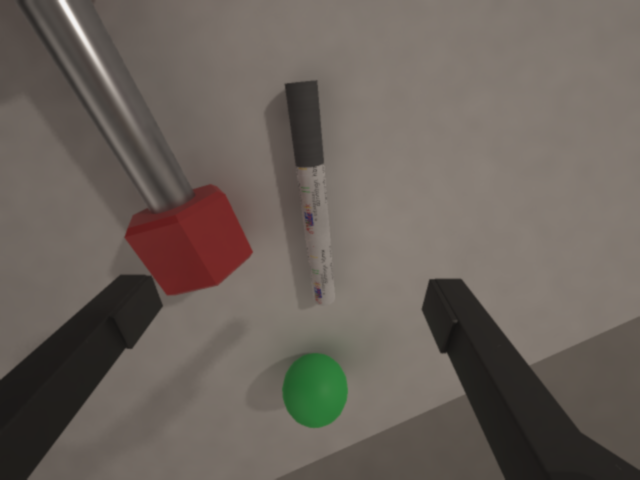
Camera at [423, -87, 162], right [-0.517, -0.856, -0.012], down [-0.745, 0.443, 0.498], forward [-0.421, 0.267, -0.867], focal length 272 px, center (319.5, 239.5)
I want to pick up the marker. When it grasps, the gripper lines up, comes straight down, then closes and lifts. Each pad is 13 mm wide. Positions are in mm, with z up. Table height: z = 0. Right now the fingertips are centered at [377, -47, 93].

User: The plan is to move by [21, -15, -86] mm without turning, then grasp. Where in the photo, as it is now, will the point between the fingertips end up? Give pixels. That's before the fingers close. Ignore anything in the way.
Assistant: [308, 154]

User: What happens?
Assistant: It's held firmly, and lifts cleanly.

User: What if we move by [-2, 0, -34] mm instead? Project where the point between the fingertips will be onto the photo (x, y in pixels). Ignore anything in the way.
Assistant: [301, 243]

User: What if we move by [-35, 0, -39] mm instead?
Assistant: [337, 287]

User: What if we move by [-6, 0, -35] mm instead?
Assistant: [307, 250]
